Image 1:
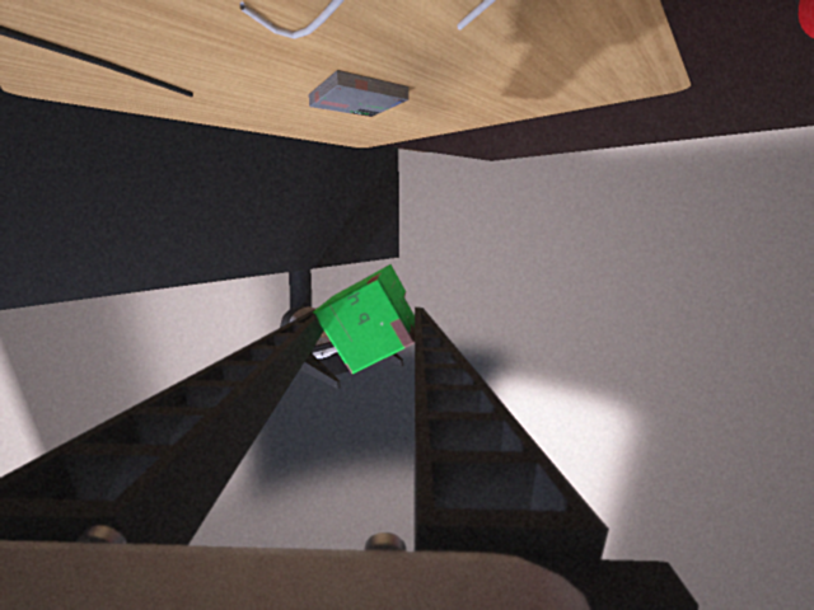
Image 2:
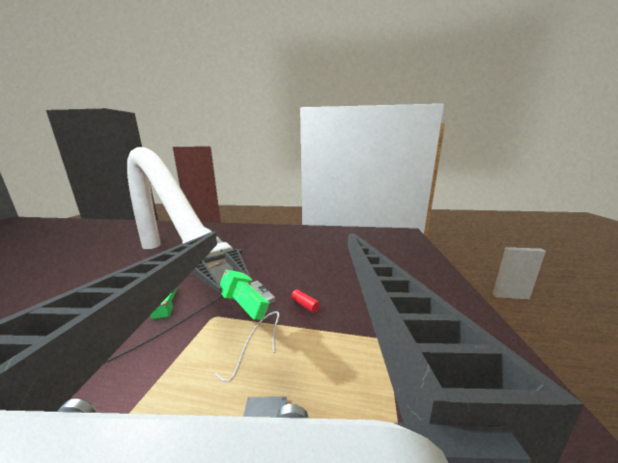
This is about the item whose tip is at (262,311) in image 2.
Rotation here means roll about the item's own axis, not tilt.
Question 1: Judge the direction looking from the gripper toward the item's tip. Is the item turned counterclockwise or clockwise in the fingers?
counterclockwise

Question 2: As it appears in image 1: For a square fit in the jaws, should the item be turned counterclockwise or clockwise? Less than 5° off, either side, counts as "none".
clockwise

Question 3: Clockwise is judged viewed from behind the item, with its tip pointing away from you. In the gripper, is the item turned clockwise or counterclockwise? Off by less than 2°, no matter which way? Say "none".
counterclockwise
